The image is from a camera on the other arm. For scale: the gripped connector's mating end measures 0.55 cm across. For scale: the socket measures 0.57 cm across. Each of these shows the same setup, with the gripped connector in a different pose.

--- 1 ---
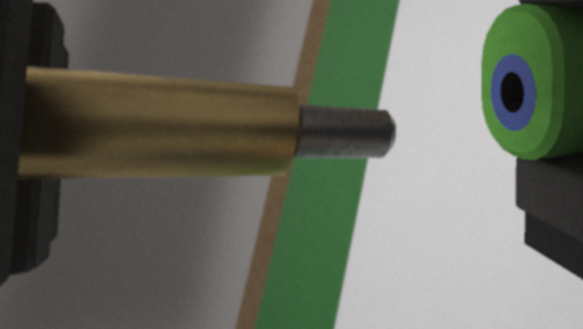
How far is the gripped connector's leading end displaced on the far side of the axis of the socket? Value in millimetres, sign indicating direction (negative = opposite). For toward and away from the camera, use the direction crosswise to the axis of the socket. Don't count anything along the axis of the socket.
0
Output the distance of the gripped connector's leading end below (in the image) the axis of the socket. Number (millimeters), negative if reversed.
4
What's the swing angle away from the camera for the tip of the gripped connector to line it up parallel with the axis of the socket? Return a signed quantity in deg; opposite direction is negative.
1
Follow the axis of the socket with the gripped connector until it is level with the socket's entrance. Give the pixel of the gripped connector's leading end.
[516, 121]

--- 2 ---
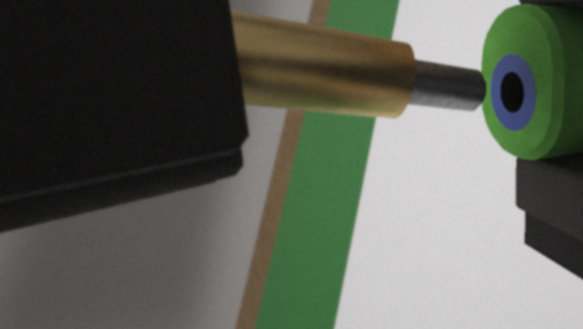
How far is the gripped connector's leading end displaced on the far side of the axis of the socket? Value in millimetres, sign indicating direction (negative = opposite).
-1
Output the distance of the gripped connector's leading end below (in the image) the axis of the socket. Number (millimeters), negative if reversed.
0
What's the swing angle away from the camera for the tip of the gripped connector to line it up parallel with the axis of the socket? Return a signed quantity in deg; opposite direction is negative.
1
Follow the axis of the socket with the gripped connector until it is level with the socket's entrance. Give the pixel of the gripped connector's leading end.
[518, 89]

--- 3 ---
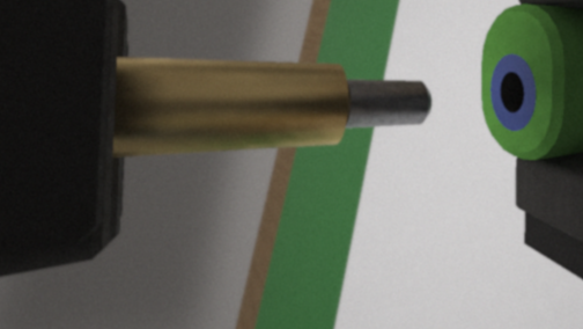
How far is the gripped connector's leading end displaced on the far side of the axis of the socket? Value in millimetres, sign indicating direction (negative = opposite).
1
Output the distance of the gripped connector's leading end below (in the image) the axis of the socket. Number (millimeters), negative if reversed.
1
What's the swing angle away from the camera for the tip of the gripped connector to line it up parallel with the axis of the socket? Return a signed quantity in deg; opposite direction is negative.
0
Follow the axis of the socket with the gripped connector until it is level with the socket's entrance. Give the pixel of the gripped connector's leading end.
[508, 97]

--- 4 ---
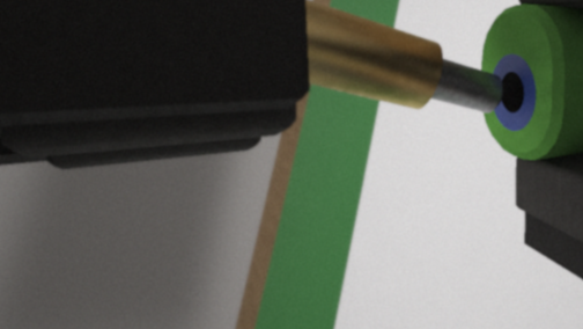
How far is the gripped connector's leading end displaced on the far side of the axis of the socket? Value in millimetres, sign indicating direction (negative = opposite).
2
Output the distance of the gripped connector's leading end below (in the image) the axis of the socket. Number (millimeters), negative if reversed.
0
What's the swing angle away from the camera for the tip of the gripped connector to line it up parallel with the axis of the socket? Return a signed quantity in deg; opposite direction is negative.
1
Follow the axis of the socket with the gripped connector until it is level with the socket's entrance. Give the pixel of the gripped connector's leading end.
[505, 94]

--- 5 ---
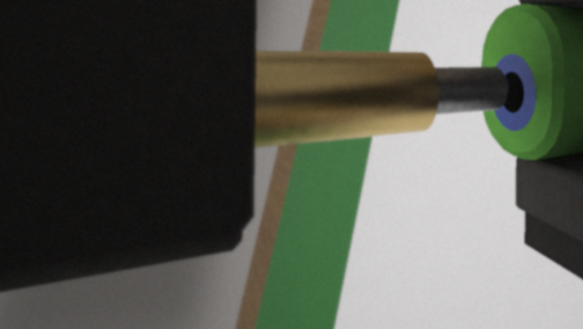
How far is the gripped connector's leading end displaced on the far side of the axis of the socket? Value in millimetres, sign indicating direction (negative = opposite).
-4
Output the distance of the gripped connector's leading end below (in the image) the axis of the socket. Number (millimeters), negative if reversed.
-1
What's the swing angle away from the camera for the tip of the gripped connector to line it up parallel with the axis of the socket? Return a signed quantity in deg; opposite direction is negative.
0
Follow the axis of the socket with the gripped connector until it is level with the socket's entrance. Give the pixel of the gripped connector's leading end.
[530, 86]

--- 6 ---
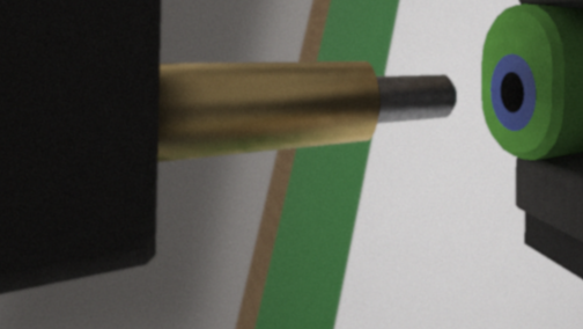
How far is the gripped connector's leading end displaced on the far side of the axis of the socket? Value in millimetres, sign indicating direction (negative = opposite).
0
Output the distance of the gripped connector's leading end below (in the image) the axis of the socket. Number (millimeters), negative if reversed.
0
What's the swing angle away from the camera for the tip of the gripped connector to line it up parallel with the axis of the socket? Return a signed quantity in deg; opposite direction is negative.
0
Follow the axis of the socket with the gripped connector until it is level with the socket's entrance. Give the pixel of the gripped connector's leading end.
[512, 92]

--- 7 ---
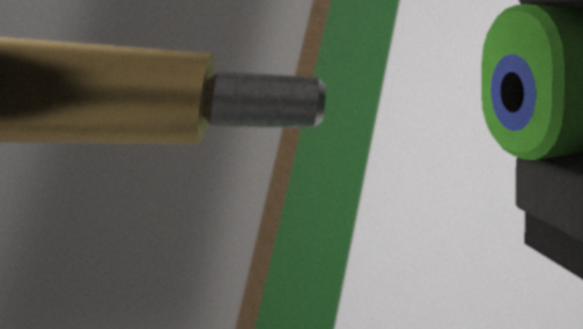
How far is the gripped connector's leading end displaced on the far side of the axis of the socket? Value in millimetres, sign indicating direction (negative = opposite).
0
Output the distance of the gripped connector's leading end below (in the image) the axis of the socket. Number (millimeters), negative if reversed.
0
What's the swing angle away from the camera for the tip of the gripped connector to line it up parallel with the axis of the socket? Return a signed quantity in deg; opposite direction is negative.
10
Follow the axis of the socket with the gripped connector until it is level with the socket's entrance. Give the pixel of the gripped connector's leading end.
[511, 92]

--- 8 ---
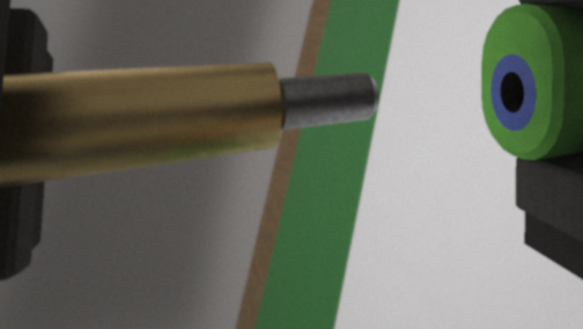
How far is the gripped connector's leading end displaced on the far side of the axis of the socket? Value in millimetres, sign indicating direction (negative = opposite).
1
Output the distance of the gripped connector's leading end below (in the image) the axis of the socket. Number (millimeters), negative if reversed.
-1
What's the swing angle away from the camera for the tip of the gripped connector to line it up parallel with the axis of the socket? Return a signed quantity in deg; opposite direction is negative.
-1
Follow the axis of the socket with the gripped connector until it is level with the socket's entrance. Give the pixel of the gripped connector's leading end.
[505, 88]
